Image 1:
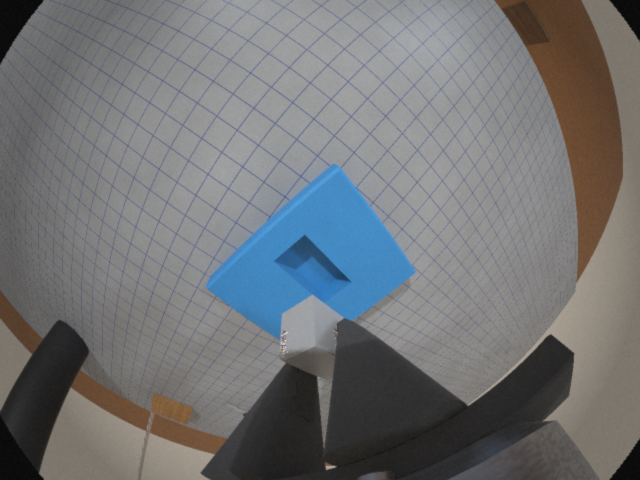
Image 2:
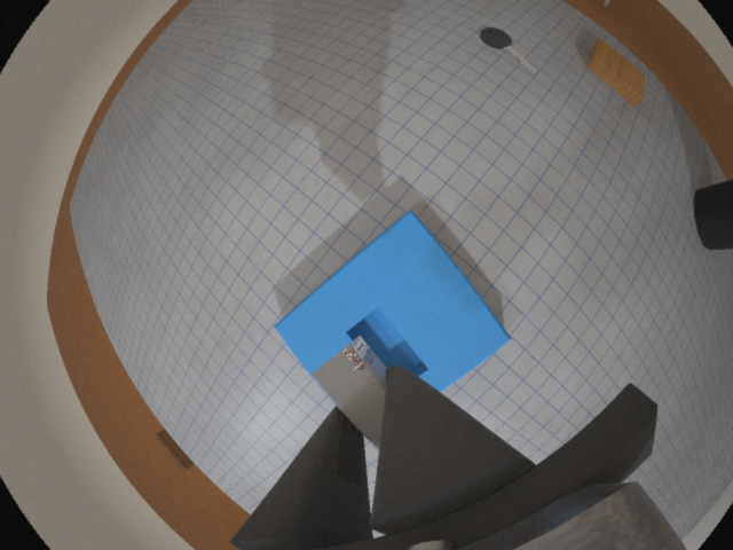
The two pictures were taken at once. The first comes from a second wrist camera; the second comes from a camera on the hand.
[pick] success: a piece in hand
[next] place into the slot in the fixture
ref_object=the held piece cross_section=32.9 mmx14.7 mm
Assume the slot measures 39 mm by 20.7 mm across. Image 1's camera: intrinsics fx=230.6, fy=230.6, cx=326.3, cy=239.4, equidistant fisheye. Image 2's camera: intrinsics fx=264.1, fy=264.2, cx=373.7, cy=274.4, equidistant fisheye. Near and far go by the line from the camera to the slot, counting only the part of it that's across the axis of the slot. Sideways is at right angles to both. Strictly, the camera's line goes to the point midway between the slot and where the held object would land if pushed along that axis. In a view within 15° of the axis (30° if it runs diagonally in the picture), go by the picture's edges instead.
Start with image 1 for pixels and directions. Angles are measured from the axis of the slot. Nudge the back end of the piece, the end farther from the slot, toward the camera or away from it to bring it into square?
Toward the camera
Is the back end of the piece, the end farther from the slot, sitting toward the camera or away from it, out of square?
Away from it
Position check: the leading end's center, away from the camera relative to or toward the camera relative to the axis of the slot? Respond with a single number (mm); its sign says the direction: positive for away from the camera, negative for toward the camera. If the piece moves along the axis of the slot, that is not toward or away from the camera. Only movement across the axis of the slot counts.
-0.2
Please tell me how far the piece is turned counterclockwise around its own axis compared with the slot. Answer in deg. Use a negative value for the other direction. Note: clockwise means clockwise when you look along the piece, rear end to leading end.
1
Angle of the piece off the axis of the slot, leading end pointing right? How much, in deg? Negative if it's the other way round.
6
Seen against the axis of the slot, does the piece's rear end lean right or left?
Left
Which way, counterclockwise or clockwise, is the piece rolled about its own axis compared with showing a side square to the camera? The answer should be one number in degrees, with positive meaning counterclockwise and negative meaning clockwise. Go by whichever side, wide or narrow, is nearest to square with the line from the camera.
36
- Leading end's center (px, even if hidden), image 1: x=326, y=323
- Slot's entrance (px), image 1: x=314, y=272
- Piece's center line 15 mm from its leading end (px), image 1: x=330, y=357
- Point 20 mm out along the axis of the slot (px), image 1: x=320, y=296
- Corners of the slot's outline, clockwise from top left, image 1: x=273, y=261, x=304, y=234, x=352, y=282, x=323, y=303
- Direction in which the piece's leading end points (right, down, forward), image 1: [-0.08, -0.53, 0.85]
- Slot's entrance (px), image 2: x=387, y=351
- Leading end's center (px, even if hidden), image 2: x=374, y=384
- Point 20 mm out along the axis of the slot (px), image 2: x=380, y=366
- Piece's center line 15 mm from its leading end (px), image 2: x=369, y=399
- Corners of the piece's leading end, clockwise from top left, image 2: x=330, y=360, x=359, y=338, x=417, y=405, x=387, y=426
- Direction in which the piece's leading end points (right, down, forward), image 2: [0.08, 0.10, 0.99]
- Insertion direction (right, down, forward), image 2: [0.17, -0.02, 0.99]
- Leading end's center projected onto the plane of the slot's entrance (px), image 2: x=387, y=351
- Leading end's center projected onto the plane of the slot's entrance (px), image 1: x=314, y=272
